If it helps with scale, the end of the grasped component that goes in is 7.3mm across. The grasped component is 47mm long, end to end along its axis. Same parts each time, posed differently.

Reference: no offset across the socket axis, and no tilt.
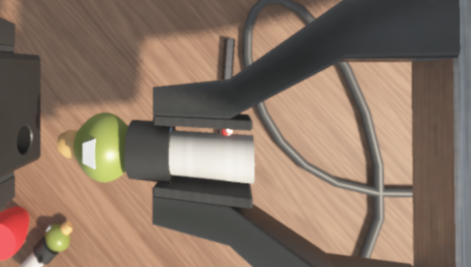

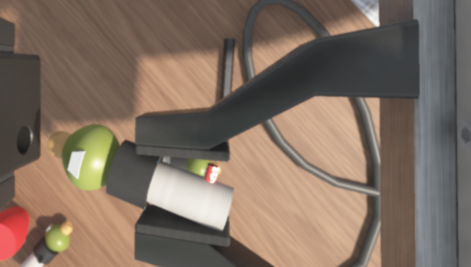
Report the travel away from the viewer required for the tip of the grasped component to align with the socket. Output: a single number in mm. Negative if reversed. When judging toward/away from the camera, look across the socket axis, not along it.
-1.7

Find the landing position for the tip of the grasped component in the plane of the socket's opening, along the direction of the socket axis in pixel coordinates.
(28, 138)

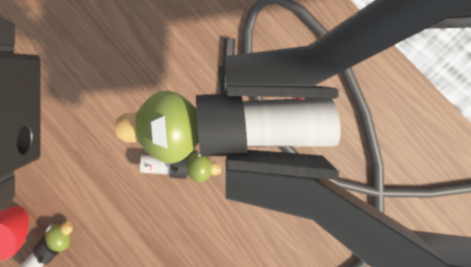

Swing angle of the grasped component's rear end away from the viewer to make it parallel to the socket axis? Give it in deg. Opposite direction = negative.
-3

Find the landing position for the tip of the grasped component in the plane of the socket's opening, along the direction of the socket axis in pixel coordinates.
(26, 122)
